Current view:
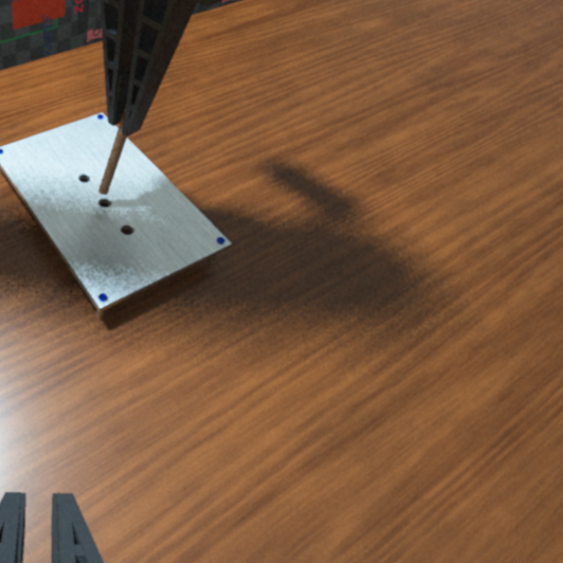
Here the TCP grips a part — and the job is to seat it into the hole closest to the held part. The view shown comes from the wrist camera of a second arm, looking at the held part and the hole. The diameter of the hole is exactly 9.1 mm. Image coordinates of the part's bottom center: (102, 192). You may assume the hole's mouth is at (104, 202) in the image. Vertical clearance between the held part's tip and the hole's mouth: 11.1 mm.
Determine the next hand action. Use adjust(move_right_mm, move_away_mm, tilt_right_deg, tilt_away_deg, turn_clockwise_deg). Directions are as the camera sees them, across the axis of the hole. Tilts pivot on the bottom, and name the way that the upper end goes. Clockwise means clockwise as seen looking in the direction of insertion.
adjust(2.5, 0.6, -9, -12, 0)
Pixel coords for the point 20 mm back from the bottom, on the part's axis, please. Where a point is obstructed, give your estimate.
(110, 169)
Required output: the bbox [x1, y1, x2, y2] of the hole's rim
[98, 198, 111, 206]
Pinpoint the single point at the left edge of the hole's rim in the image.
(98, 201)
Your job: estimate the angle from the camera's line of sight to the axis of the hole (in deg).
43
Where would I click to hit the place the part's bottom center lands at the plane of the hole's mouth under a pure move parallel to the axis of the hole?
(101, 202)
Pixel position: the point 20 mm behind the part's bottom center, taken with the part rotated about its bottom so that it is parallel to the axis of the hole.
(105, 171)
